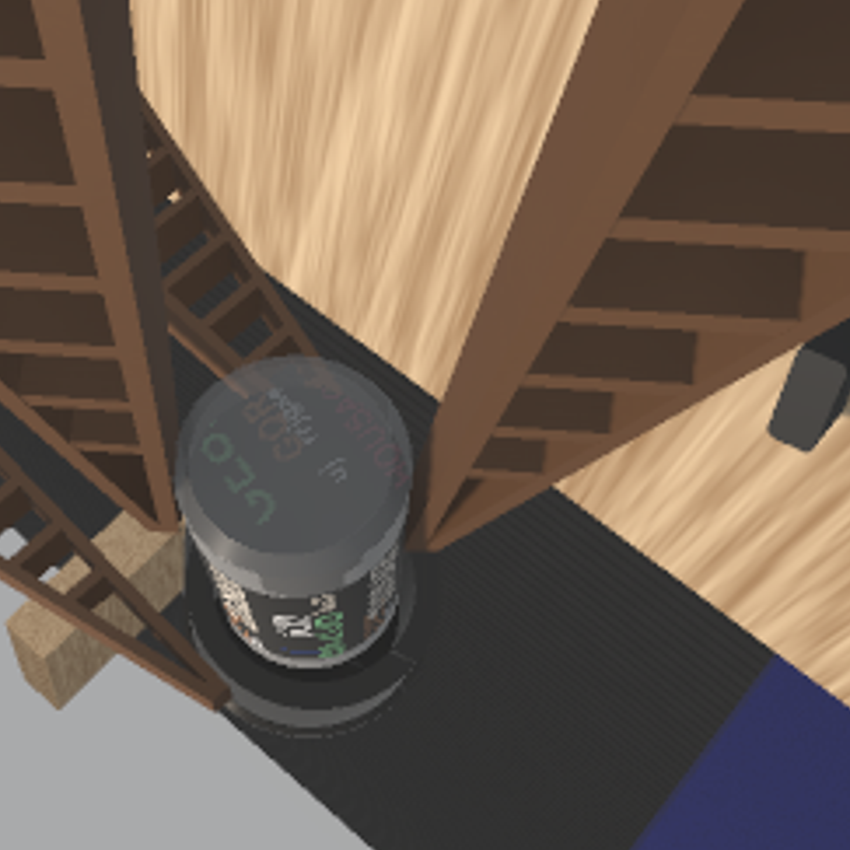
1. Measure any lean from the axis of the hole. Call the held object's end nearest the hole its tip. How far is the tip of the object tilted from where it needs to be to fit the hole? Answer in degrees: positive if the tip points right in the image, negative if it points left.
+6°
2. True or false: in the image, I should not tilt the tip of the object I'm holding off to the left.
False
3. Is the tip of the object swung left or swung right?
It's swung right.
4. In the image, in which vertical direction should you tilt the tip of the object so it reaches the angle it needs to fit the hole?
Up
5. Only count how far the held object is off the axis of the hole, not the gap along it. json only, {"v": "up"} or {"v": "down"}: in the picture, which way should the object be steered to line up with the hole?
{"v": "up"}
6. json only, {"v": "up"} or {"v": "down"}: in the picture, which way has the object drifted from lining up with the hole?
{"v": "down"}
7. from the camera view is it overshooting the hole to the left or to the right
to the left
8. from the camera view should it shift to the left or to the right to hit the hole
to the right
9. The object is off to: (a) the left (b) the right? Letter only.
a
